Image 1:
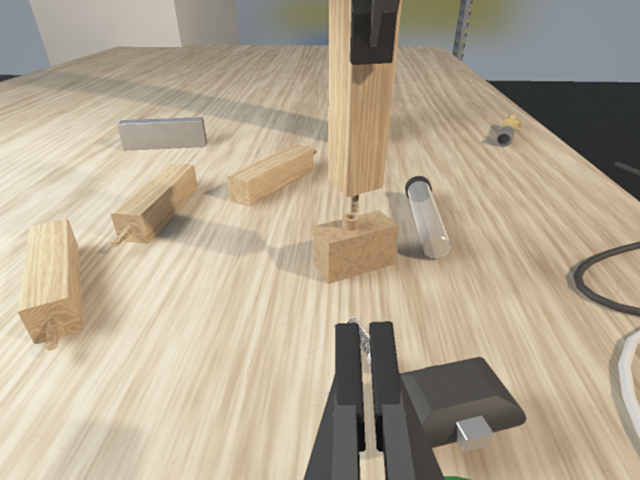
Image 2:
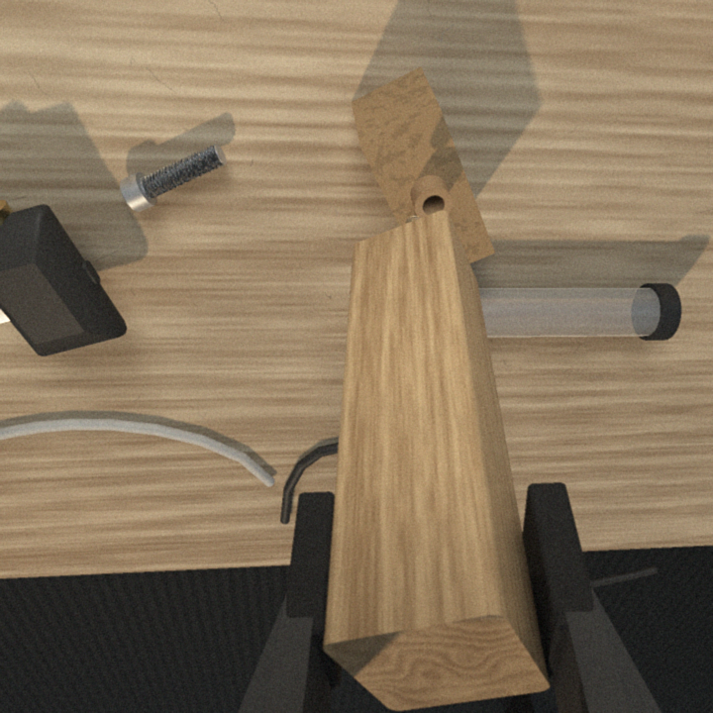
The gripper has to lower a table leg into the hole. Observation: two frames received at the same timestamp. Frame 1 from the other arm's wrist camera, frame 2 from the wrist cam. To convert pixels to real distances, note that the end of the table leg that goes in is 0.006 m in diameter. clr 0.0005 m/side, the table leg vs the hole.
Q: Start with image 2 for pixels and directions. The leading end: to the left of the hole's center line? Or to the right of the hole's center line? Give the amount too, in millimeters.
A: 7 mm left

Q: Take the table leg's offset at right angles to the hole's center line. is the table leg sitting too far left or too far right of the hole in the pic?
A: too far left

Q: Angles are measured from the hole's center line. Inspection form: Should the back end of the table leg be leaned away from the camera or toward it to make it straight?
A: The back end should be leaned 2.8° away from the camera.

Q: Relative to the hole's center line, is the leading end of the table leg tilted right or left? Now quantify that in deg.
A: 6.4° right

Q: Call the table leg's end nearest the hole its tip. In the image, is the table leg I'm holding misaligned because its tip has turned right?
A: Yes
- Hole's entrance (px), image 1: (351, 216)
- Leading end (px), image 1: (353, 211)
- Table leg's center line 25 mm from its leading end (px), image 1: (355, 180)
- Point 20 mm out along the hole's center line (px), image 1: (352, 191)
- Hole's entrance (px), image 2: (433, 205)
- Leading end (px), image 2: (414, 223)
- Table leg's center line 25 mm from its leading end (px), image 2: (416, 270)
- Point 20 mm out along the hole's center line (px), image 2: (445, 239)
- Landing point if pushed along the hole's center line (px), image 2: (410, 209)
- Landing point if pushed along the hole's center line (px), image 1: (353, 221)

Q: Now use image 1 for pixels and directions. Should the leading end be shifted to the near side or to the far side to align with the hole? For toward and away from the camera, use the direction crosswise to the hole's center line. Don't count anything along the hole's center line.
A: Far side

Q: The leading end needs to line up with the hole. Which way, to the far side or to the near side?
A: Far side
